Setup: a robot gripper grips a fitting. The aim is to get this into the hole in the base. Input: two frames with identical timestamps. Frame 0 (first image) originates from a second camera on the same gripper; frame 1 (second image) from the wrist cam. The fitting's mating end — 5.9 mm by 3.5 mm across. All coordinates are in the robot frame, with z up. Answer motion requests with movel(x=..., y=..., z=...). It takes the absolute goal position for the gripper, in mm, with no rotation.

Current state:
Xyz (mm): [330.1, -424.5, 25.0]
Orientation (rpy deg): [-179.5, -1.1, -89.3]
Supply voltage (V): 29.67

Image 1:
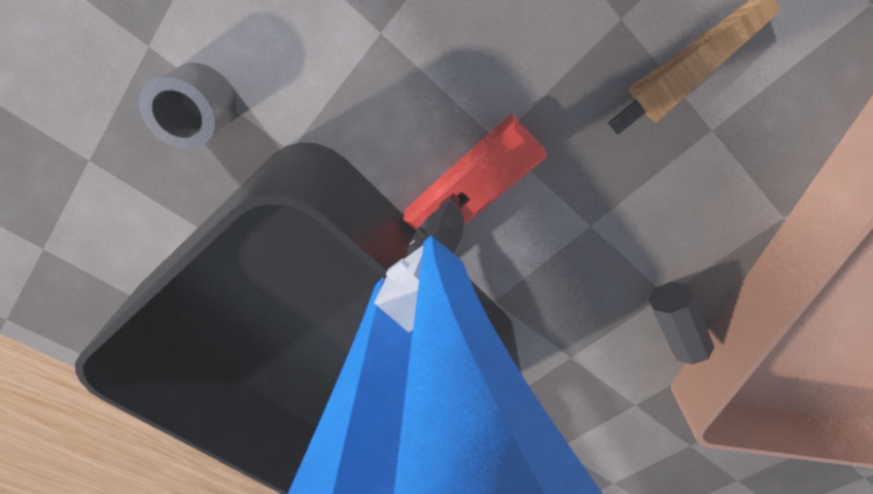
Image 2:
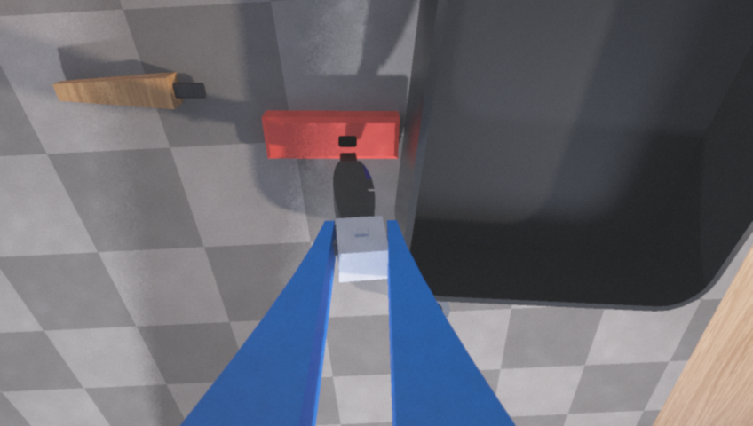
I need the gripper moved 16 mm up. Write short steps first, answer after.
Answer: Now at [330.1, -424.5, 25.0]
Move by [0.0, 0.0, 16.0]
x: 330.1 + 0.0 = 330.1
y: -424.5 + 0.0 = -424.5
z: 25.0 + 16.0 = 41.0
Final answer: movel(x=330.1, y=-424.5, z=41.0)

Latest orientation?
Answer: [-179.5, -1.1, -89.3]
